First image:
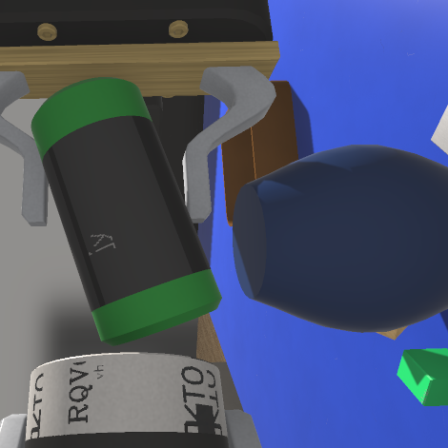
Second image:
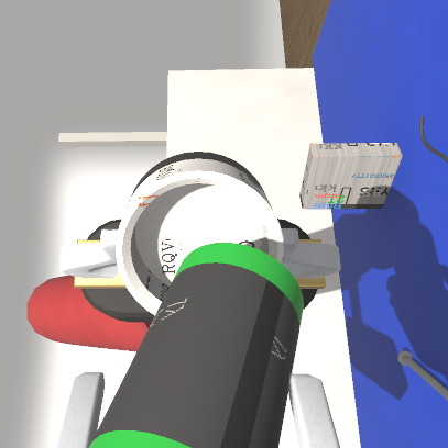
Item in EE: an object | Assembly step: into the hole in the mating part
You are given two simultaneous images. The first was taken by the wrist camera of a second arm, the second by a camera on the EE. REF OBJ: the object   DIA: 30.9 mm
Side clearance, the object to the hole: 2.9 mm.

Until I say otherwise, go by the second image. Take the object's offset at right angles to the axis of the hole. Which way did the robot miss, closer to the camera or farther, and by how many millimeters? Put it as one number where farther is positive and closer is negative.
+5.8 mm

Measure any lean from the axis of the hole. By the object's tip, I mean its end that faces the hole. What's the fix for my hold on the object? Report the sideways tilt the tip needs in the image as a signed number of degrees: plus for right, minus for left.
-20°

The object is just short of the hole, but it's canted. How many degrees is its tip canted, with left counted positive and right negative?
-20°

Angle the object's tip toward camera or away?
away

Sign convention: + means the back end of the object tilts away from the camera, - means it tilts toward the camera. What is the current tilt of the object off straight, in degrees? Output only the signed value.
+16
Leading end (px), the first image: [164, 327]
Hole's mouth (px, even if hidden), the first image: [125, 374]
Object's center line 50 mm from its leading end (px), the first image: [98, 144]
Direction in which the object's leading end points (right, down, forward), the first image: [0.33, 0.92, -0.20]
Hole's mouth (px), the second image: [199, 252]
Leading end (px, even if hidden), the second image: [240, 287]
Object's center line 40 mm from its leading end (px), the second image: [188, 441]
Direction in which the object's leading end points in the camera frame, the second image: [0.34, -0.48, 0.81]
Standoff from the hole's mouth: 10.1 mm
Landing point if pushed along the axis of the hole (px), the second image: [236, 269]
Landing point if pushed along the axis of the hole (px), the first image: [167, 369]
